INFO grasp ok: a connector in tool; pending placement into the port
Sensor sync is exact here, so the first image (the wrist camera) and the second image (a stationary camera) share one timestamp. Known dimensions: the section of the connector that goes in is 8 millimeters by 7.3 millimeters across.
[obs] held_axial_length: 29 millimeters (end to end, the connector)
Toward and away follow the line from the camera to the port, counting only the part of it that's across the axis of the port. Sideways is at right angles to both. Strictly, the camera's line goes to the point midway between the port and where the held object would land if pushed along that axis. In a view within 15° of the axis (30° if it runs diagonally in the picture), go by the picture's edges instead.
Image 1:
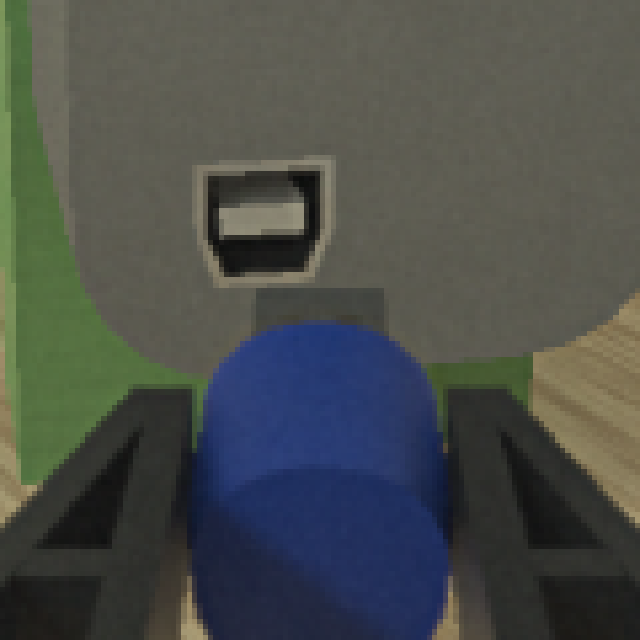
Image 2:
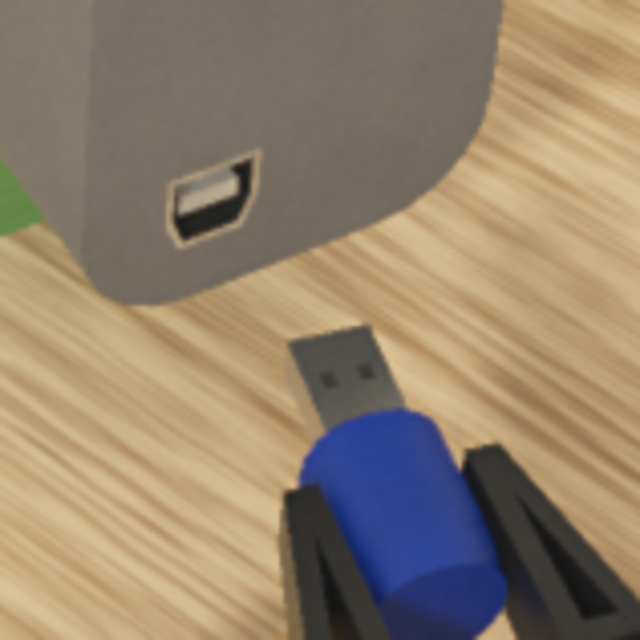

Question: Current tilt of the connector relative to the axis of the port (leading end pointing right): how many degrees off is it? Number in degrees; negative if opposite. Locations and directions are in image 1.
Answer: 11
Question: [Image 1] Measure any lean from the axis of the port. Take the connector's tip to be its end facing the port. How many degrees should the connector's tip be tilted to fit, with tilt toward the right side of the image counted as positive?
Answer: -11°
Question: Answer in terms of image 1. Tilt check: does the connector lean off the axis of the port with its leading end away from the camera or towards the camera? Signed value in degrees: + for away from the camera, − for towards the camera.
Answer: 6
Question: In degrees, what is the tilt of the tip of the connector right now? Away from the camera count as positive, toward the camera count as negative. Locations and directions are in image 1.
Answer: +6°
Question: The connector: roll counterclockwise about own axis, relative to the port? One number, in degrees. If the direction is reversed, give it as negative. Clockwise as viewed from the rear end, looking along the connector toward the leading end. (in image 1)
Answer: 0
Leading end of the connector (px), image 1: [319, 340]
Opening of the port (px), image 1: [264, 222]
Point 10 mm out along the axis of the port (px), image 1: [291, 270]
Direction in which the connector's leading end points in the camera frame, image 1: [0.00, -0.21, 0.98]
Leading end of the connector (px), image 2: [324, 358]
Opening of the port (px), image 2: [212, 201]
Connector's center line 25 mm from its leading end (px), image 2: [419, 571]
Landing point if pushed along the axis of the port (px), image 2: [206, 205]
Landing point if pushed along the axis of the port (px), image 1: [256, 226]
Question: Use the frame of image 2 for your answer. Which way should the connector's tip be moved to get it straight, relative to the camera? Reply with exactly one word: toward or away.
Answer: toward
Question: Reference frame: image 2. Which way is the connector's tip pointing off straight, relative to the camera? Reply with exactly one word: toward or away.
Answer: away
